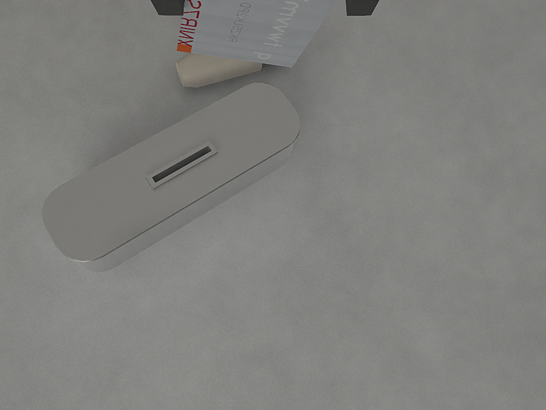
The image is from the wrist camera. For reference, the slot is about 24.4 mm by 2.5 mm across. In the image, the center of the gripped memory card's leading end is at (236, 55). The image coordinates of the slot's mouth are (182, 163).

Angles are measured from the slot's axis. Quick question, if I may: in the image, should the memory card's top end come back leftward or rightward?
It should come back 7° leftward.
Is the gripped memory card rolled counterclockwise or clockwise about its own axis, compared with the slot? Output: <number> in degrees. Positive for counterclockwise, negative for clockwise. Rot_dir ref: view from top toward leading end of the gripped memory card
-34
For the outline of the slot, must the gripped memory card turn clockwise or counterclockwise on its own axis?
counterclockwise
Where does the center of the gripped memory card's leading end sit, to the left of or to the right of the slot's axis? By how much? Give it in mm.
right, 14.5 mm
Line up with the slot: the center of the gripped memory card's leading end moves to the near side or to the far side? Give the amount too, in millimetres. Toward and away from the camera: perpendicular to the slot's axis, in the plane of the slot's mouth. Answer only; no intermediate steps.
far side, 8.6 mm
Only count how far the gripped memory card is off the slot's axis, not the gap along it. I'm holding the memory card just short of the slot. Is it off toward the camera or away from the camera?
It's off toward the camera.
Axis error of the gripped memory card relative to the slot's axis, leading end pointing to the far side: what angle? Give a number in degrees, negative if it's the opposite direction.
6
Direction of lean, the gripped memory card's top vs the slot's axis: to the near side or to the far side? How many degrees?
near side, 6 degrees
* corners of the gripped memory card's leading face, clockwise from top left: (177, 41), (291, 58), (291, 67), (176, 51)
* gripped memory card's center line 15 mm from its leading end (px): (252, 15)
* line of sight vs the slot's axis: 21 degrees
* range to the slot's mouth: 18.5 cm
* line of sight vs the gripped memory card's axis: 30 degrees
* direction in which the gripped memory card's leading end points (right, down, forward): [-0.27, 0.18, 0.95]
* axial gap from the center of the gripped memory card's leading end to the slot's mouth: 85.9 mm
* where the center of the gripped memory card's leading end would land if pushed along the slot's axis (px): (221, 185)
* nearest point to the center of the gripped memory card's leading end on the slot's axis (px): (164, 16)
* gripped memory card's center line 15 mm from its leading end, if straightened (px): (241, 6)
